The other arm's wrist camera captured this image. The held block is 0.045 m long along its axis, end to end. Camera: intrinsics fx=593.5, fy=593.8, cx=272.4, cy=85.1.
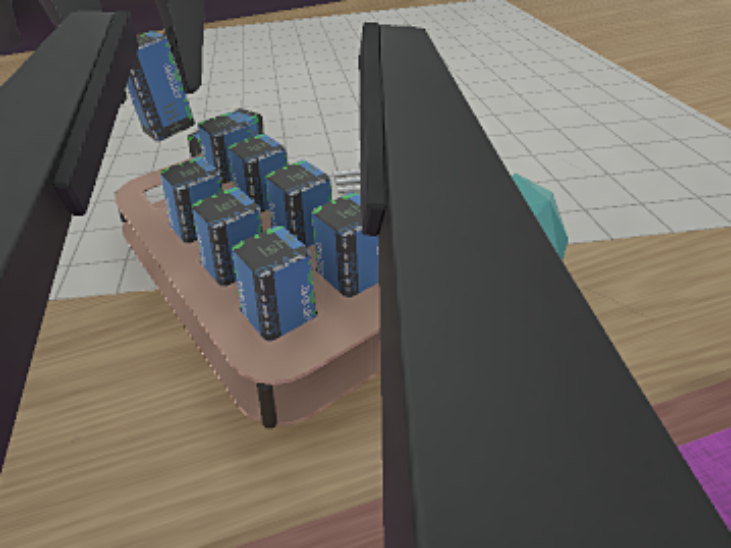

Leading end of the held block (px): (169, 128)
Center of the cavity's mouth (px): (169, 191)
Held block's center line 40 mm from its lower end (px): (142, 51)
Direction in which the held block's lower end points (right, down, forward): [0.24, 0.90, 0.36]
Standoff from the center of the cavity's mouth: 34.1 mm
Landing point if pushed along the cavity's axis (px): (180, 189)
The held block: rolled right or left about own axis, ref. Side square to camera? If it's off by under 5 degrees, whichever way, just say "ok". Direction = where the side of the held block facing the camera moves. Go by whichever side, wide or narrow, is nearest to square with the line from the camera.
Right
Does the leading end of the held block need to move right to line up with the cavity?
No
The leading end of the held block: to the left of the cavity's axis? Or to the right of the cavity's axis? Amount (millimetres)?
Right, 5.5 mm
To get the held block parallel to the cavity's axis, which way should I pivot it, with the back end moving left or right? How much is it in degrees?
Right, 8 degrees
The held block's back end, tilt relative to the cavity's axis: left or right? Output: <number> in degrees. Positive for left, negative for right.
8
